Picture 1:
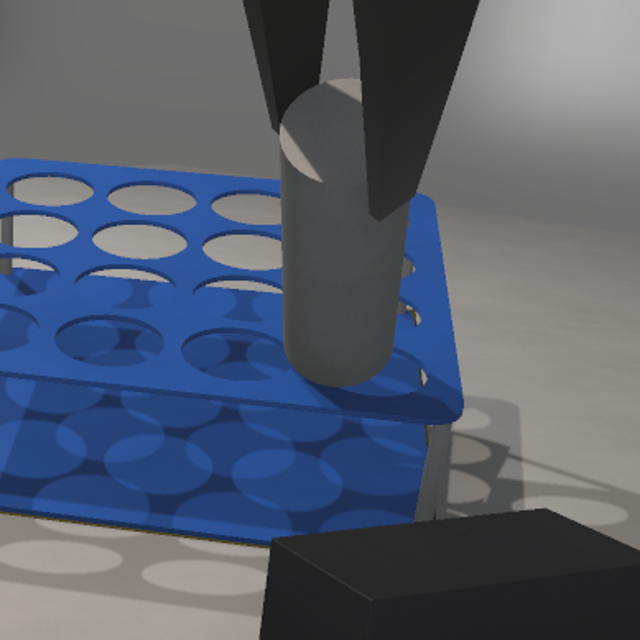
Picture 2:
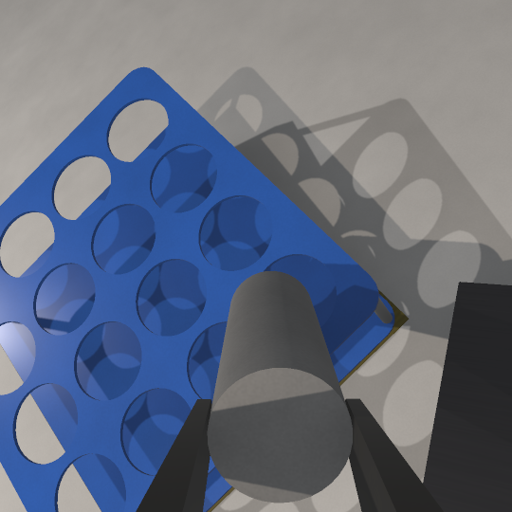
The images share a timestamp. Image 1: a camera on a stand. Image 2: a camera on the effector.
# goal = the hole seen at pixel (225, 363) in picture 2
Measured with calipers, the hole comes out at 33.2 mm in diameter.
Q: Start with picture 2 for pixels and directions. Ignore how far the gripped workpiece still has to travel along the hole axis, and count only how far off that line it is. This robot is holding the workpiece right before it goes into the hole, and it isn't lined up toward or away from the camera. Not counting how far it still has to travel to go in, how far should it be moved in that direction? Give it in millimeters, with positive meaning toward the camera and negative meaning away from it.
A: -12.8 mm
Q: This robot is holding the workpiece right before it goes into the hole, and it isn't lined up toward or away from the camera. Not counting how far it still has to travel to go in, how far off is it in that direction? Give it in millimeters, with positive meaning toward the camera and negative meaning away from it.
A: +12.8 mm
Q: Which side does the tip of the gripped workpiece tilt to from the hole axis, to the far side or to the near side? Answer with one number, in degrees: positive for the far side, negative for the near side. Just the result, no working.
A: 29
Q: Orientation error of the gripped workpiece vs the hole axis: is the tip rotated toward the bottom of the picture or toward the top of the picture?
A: Up
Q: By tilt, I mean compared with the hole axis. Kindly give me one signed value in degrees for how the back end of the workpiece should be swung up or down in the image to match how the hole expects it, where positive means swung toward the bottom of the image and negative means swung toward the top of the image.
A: -17°
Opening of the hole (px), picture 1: (237, 353)
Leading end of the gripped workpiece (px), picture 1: (338, 339)
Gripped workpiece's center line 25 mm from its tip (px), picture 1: (340, 294)
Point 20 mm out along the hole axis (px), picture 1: (243, 292)
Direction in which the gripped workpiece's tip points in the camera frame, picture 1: [0.19, 0.47, 0.86]
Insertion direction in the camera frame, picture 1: [-0.01, 0.86, 0.50]
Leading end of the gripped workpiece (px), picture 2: (271, 311)
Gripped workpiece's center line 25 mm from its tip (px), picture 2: (272, 332)
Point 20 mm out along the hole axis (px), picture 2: (203, 357)
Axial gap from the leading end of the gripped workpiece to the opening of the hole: 8.6 mm
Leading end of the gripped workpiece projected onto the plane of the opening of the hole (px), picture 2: (278, 315)
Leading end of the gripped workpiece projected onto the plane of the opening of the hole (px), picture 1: (334, 365)
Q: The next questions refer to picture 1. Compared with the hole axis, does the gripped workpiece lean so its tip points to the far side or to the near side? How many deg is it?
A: 33 deg to the far side
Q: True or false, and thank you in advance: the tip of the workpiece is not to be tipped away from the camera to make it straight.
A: True
